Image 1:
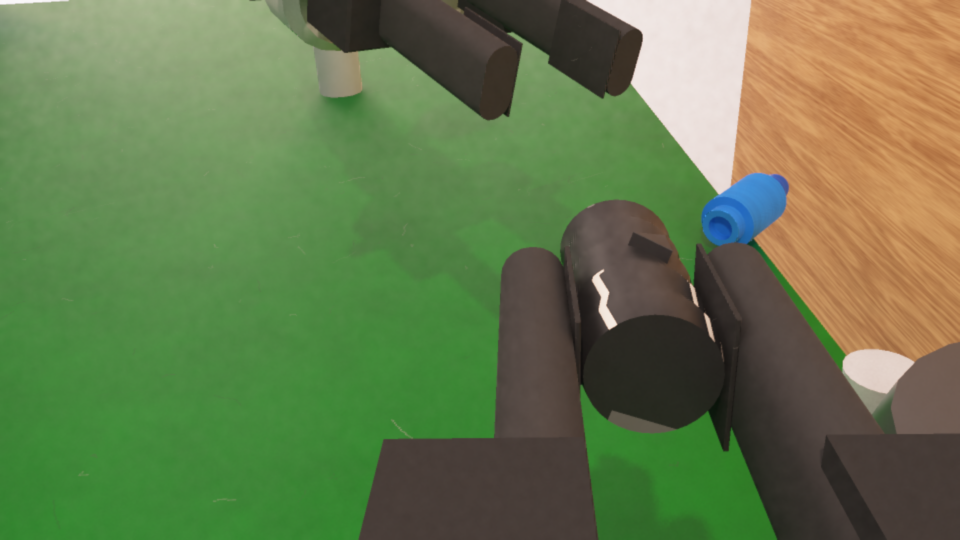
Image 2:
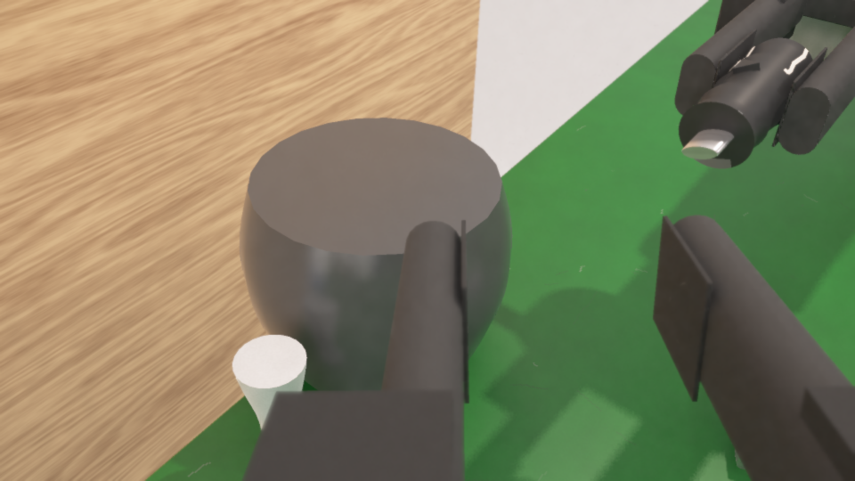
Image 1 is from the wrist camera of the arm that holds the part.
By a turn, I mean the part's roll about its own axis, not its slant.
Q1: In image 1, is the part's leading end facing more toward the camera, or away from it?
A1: Away
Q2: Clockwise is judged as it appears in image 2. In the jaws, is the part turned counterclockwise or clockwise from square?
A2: Counterclockwise
